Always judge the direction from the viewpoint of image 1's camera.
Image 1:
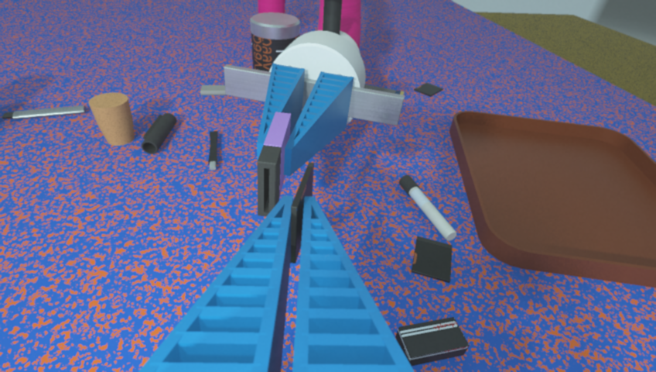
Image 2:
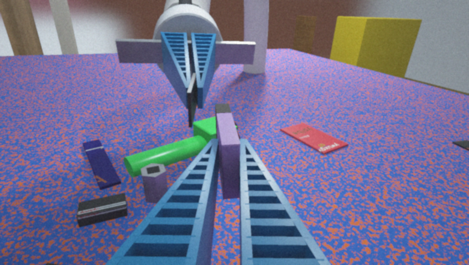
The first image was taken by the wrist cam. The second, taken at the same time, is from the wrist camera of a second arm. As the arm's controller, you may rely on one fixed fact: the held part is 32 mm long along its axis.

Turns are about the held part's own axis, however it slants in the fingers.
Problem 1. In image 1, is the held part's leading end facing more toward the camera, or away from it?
Away
